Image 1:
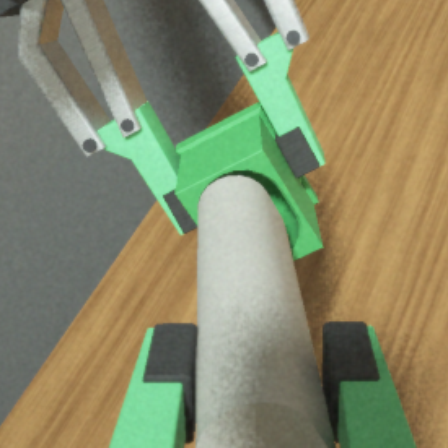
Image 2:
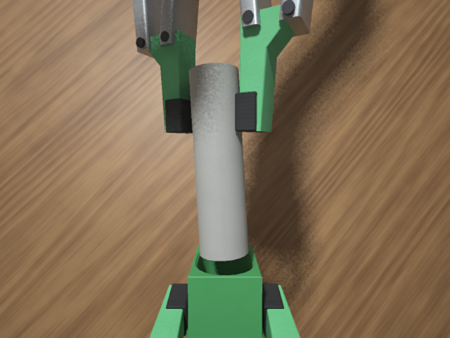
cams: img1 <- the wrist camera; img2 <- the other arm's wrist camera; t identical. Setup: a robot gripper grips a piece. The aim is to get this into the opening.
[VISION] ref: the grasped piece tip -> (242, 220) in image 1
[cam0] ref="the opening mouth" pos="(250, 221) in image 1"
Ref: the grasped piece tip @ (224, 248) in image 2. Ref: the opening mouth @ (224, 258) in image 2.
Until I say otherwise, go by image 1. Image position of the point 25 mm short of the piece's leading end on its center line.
(248, 274)
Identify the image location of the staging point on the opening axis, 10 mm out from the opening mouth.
(251, 241)
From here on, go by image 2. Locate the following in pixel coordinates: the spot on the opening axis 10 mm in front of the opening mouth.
(224, 238)
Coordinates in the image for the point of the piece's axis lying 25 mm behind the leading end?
(221, 194)
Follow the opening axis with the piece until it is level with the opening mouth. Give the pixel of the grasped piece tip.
(224, 263)
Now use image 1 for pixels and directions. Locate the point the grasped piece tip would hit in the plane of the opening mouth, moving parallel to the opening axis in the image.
(241, 207)
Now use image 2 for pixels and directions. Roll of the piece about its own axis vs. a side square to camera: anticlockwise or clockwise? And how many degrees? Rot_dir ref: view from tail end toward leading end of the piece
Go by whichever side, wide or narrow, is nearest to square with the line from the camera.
clockwise, 3.1°
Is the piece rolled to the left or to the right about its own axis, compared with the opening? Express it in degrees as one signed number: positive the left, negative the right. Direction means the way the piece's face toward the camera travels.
1.9
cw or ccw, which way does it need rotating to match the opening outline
ccw
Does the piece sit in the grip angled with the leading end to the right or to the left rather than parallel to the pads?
right
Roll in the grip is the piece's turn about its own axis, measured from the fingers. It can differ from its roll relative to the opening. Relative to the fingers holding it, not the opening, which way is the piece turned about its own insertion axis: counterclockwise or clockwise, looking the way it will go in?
Counterclockwise
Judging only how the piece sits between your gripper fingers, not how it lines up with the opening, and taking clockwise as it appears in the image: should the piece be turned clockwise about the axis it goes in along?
Yes
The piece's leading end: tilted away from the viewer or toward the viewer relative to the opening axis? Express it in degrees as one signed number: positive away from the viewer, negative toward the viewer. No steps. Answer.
0.1
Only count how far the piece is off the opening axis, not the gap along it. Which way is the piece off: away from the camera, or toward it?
toward
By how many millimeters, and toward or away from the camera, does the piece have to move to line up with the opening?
5.8 mm away from the camera.
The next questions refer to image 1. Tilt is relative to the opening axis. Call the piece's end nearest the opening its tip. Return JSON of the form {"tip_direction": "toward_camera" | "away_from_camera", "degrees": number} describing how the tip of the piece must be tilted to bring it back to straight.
{"tip_direction": "toward_camera", "degrees": 1.6}
